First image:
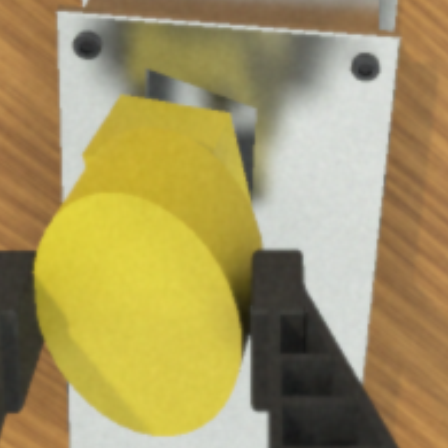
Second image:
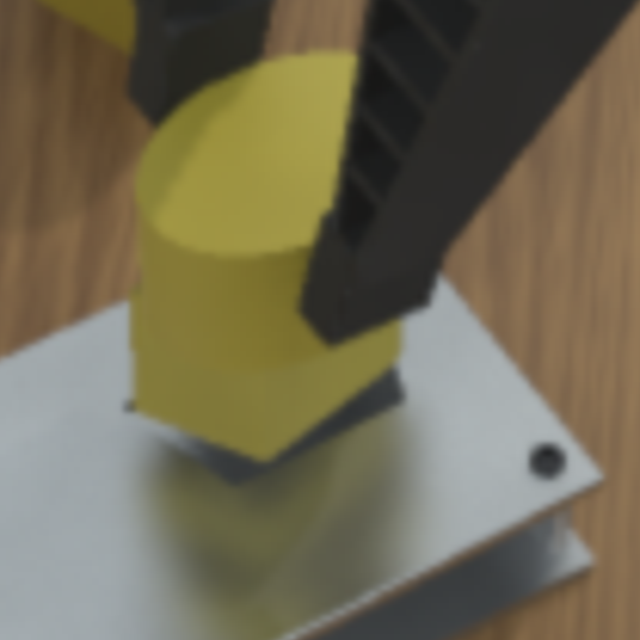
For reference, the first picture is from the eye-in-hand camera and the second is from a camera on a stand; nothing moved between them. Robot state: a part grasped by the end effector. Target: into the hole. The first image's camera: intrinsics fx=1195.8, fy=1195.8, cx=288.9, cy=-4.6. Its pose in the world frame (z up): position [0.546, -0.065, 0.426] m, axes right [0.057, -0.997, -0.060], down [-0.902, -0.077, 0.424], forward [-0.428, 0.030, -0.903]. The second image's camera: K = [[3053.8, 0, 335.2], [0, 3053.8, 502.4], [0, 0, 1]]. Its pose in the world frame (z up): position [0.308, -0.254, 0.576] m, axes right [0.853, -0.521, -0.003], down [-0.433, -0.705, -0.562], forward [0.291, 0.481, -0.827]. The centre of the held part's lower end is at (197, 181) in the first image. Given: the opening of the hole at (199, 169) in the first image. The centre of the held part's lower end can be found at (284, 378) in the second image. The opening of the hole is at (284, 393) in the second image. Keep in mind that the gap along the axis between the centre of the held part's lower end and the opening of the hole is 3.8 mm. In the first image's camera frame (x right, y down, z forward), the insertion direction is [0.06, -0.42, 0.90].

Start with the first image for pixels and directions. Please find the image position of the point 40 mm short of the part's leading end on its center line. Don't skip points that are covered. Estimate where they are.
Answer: (137, 317)

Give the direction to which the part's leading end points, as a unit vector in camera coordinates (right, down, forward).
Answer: [0.14, -0.35, 0.93]

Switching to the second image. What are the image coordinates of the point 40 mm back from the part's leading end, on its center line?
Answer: (285, 153)

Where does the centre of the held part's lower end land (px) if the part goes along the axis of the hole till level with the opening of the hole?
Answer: (285, 395)

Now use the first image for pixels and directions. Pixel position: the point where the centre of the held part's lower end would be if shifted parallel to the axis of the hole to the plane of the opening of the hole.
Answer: (200, 169)

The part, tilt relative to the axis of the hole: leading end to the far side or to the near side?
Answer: far side

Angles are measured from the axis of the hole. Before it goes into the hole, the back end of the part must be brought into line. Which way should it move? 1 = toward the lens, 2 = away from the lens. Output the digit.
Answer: 2

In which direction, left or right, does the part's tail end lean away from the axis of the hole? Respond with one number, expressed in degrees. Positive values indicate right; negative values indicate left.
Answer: -6

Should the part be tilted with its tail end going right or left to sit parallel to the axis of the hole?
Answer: right

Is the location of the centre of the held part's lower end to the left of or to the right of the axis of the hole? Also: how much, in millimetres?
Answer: 0 mm

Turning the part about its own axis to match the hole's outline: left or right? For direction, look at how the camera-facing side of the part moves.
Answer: right

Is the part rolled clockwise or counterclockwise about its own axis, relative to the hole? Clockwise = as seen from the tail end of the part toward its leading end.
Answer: counterclockwise

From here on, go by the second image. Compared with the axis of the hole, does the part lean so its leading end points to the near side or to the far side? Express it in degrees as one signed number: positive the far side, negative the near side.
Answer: -7

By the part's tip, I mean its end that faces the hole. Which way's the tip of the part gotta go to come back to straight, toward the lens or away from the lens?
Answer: Away
